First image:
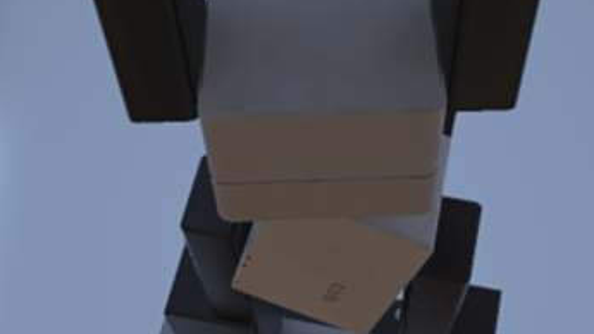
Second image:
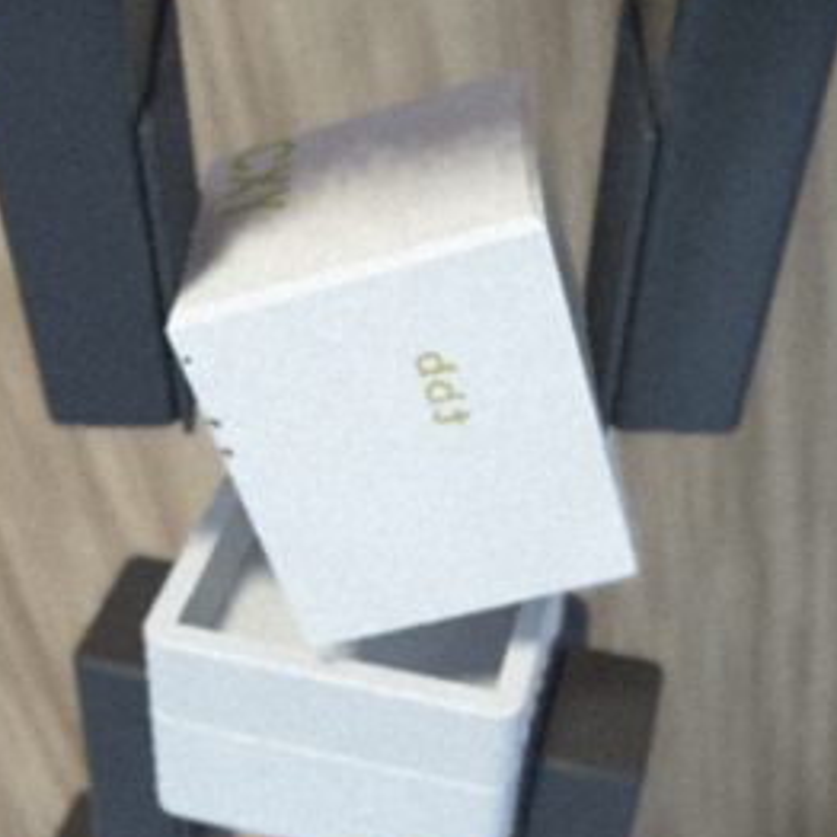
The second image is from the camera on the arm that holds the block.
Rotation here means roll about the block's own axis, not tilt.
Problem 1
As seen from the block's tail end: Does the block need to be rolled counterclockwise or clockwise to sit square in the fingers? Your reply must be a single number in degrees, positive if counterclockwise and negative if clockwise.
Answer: 0
